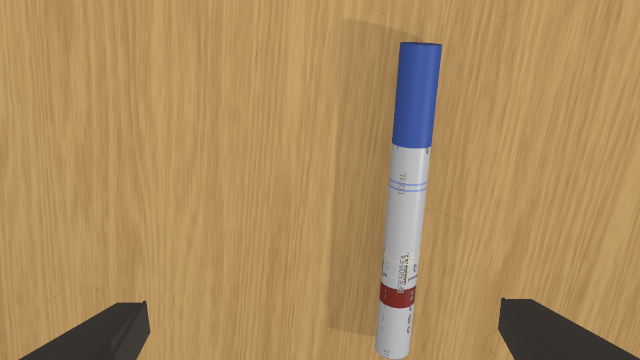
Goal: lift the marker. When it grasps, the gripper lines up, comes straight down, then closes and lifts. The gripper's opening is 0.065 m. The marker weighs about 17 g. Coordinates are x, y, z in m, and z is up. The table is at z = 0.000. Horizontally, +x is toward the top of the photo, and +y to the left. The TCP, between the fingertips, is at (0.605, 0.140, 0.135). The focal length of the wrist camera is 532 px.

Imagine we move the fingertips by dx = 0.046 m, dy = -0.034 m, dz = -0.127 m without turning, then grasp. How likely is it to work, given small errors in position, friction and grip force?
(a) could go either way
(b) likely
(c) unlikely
c
